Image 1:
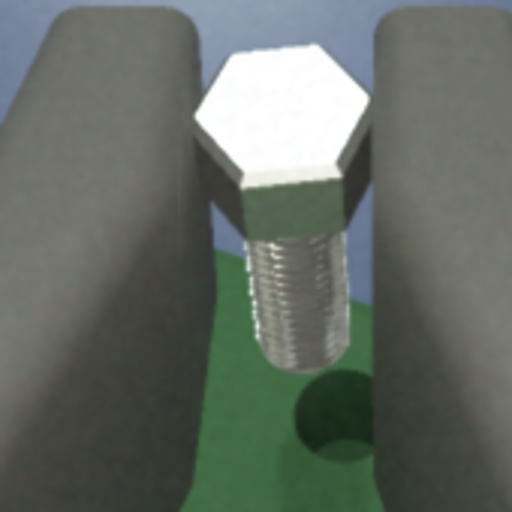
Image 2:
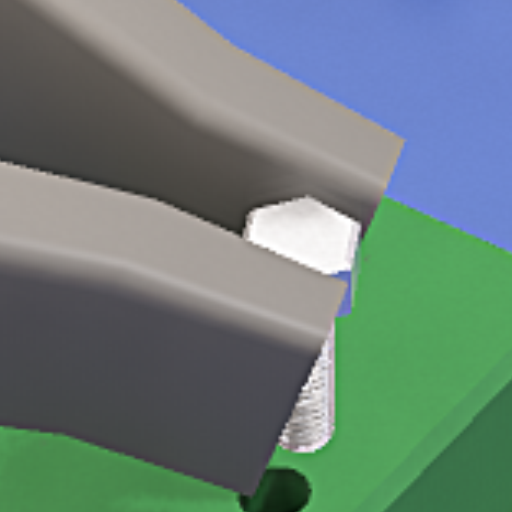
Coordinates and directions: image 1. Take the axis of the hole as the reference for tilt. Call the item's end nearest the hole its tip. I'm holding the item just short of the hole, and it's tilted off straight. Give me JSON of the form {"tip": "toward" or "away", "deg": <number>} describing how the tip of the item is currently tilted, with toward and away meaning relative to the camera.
{"tip": "toward", "deg": 6}
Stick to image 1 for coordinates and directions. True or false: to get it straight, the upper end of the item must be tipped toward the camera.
True
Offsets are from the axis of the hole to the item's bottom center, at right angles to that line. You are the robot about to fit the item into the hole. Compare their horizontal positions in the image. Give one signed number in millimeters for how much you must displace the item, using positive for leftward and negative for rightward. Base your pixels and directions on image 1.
-2.2 mm
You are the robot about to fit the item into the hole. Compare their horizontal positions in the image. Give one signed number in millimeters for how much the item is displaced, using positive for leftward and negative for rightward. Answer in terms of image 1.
+2.2 mm
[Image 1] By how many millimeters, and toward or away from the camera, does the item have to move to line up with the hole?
2.9 mm toward the camera.
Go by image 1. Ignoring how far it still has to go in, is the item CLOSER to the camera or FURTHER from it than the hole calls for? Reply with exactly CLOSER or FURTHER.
FURTHER
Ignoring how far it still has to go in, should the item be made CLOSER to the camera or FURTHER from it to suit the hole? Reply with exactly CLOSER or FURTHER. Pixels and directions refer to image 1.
CLOSER
